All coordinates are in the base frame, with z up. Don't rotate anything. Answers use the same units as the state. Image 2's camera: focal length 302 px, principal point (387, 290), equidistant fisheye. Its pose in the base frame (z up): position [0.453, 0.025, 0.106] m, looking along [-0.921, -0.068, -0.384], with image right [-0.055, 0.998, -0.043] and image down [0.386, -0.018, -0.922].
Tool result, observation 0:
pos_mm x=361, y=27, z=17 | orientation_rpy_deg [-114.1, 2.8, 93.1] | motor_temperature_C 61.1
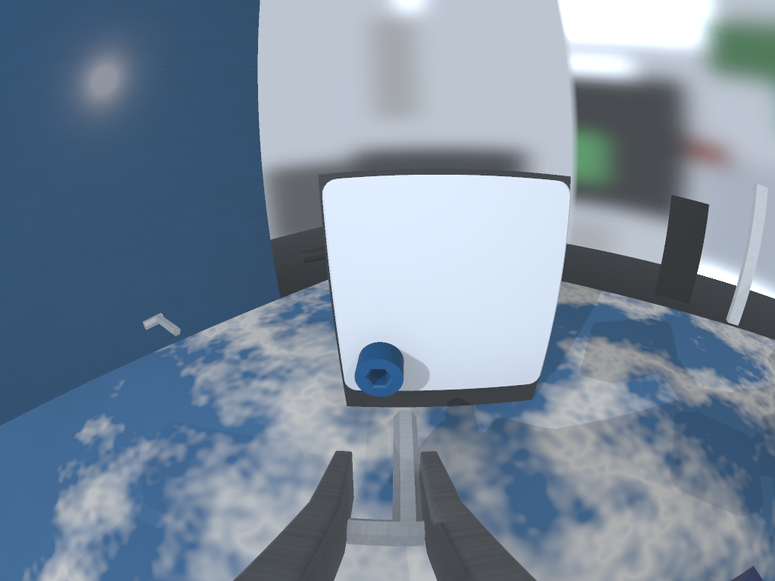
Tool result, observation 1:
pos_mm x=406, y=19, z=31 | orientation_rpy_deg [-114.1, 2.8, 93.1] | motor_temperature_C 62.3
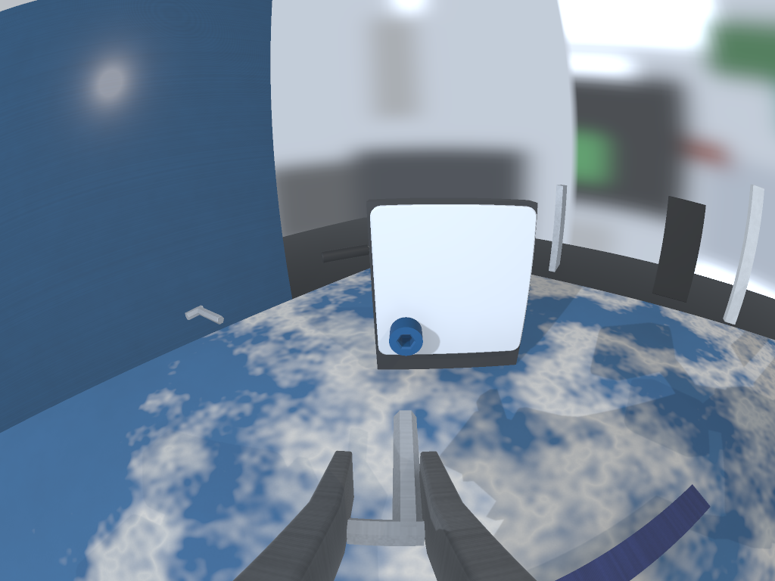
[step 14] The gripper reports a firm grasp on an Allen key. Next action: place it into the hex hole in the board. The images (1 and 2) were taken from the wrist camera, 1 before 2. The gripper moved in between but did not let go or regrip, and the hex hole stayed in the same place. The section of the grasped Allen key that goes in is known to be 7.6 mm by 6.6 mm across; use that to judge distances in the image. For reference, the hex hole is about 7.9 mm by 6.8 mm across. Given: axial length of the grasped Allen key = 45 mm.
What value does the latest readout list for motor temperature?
62.3 C
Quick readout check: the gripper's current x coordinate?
406
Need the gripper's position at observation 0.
x=361, y=27, z=17
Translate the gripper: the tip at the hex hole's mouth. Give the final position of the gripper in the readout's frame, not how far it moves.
x=354, y=19, z=28
